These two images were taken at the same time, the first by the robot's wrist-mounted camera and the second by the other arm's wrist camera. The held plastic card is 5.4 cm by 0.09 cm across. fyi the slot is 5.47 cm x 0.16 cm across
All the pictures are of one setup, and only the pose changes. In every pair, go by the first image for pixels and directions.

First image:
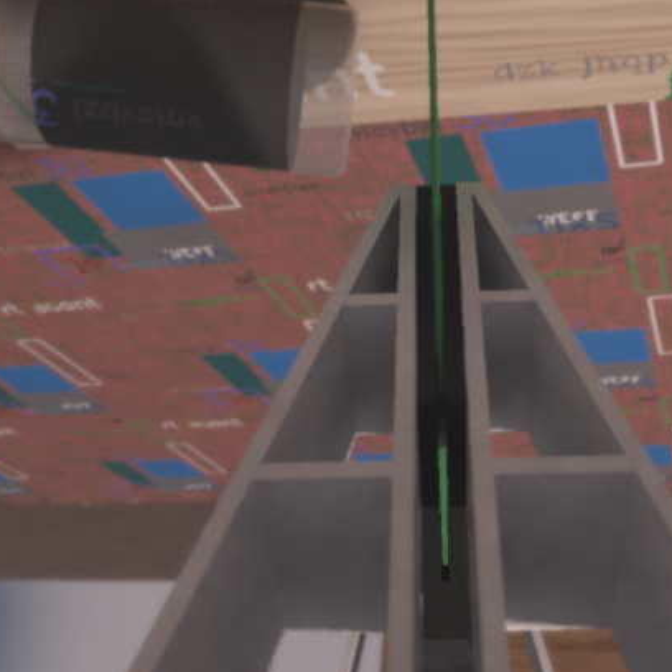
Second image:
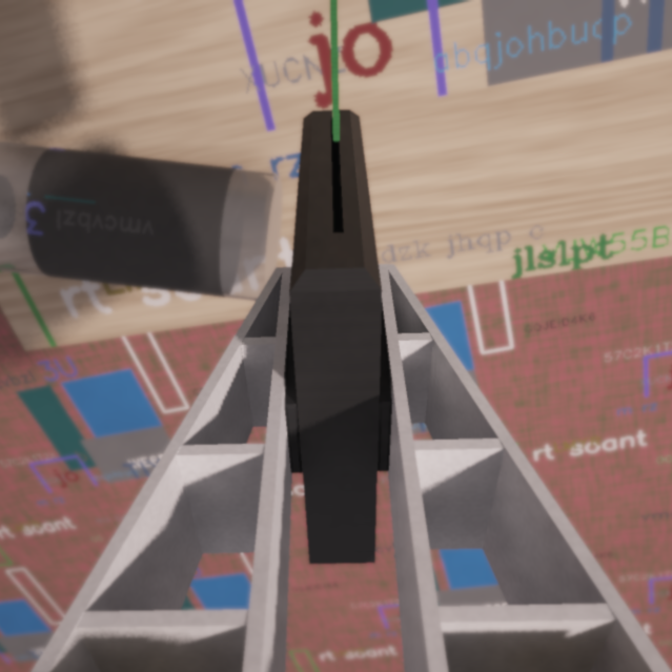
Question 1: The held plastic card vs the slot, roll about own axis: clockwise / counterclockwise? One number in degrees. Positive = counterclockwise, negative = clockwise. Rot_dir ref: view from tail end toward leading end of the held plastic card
0
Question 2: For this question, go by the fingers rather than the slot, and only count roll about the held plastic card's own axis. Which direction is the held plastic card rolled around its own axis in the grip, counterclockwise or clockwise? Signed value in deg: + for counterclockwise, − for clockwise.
0
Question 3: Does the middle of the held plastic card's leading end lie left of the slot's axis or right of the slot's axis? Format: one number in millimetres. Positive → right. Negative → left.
0
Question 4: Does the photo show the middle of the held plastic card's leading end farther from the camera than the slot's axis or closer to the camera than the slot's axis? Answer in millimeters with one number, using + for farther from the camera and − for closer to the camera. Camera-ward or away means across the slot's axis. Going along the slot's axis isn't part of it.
0
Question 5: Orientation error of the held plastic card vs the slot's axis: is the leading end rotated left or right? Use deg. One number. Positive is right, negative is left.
0
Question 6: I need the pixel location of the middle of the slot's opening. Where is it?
(442, 442)
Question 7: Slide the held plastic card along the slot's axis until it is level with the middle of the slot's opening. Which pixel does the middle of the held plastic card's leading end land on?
(442, 442)

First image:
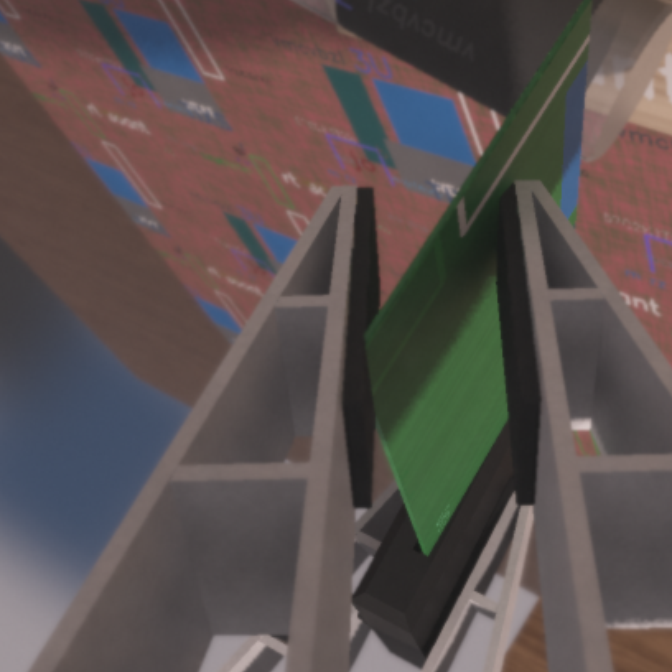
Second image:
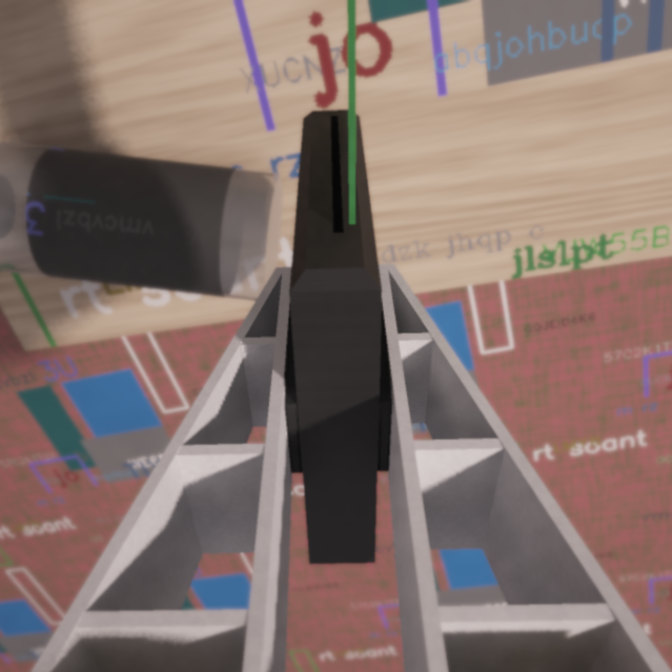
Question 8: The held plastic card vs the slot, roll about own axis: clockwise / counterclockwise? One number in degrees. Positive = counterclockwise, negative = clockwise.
-2
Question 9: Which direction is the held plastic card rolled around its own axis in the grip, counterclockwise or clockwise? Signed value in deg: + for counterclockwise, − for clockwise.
-31
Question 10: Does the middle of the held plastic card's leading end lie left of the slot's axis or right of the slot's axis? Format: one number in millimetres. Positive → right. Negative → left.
2
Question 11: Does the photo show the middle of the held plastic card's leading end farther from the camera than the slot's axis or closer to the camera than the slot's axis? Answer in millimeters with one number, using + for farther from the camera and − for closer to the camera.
-2
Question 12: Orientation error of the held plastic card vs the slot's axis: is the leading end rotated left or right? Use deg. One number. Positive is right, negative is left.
0
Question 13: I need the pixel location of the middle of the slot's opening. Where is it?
(485, 422)
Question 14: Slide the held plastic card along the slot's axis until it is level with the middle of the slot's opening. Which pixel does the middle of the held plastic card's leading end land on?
(499, 431)

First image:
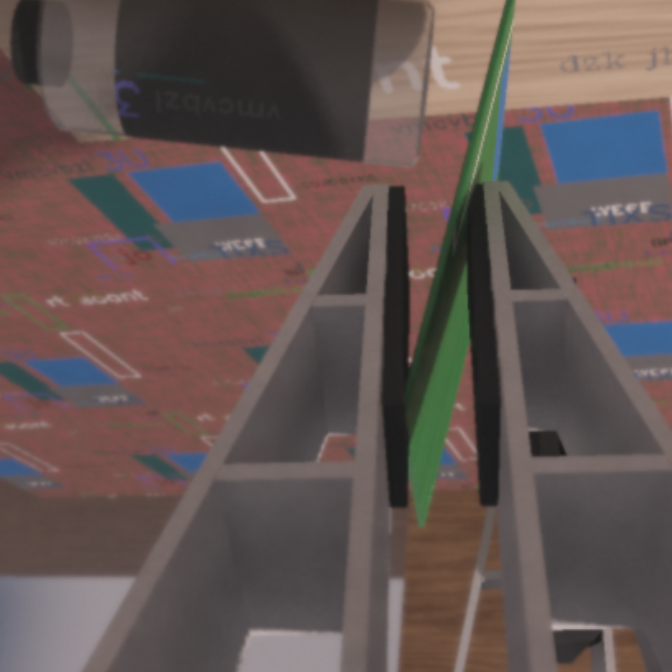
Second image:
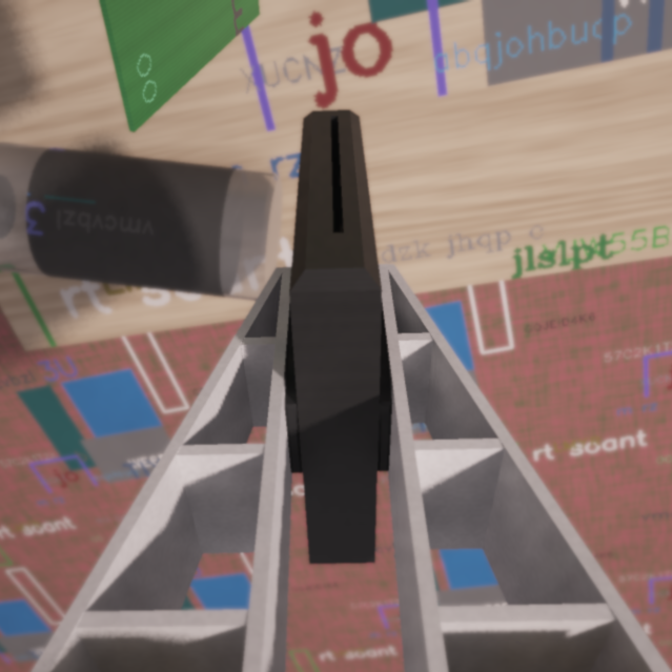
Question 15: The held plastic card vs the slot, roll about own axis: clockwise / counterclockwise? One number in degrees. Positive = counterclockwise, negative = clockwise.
-15
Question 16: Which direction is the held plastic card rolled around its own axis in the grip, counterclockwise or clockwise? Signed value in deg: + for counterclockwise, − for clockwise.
-15
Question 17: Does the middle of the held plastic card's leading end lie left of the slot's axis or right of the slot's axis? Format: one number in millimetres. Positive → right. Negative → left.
-21
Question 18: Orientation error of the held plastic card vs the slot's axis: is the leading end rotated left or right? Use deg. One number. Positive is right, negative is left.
-1
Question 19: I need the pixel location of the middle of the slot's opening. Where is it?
(561, 422)
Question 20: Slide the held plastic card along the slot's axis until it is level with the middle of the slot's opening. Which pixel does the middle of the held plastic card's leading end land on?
(455, 417)

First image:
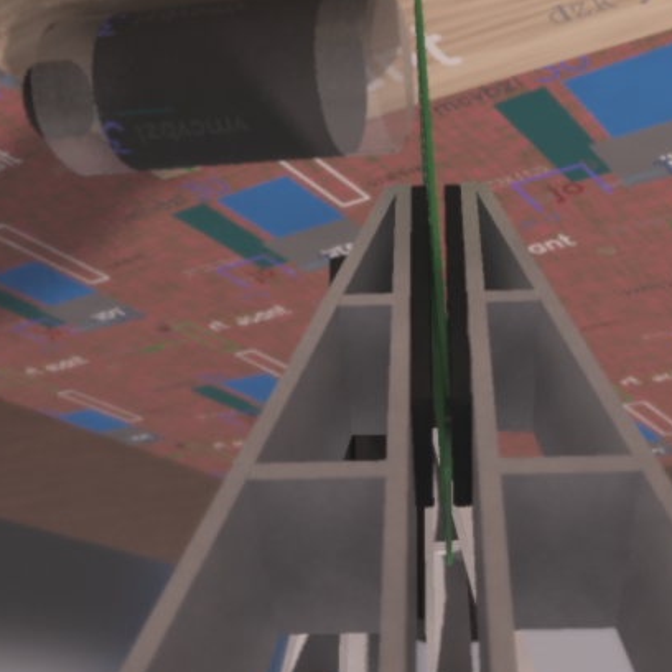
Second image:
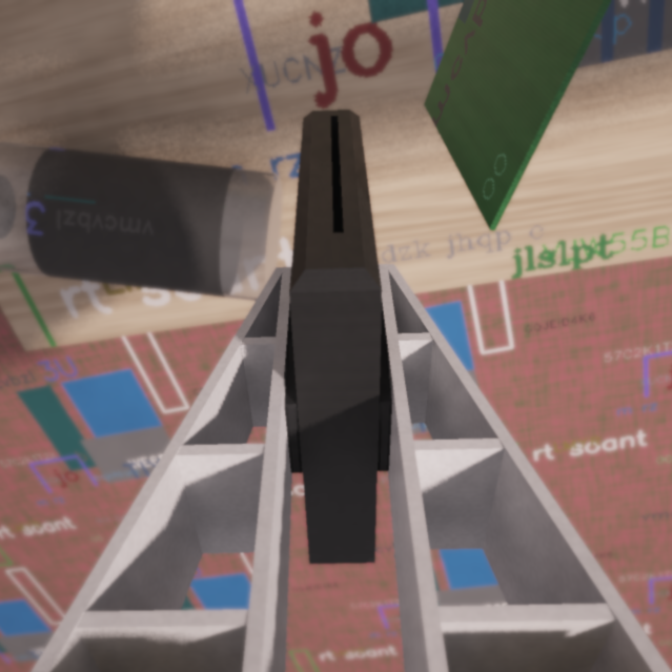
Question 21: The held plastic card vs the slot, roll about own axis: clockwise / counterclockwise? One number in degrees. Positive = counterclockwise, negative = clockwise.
3
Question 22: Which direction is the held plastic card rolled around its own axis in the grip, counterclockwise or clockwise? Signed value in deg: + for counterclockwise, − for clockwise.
3
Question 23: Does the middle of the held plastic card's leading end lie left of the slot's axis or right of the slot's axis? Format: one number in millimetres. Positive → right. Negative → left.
19
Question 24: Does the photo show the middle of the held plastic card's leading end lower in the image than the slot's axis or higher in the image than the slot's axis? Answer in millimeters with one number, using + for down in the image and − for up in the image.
8
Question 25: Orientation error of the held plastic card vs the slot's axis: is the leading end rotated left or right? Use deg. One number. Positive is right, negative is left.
-19
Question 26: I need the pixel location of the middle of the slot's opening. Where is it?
(352, 398)
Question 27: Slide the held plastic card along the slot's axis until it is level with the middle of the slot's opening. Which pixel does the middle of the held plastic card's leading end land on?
(445, 425)
